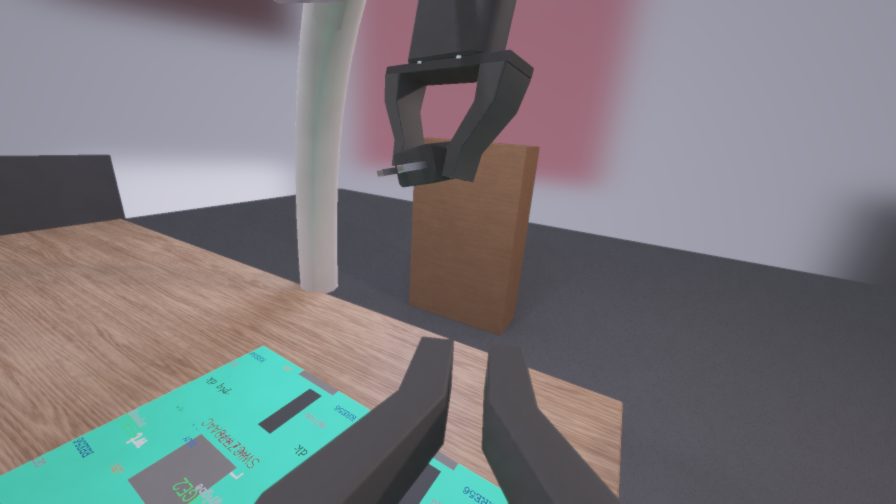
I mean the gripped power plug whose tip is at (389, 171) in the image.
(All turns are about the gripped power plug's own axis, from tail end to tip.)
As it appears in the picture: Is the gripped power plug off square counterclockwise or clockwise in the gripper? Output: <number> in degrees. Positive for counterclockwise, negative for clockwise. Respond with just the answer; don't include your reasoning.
14
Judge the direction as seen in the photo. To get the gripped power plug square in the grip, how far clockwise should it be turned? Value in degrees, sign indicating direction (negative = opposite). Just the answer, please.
14
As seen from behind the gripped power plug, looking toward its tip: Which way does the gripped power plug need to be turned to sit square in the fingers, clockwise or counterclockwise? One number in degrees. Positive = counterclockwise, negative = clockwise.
14
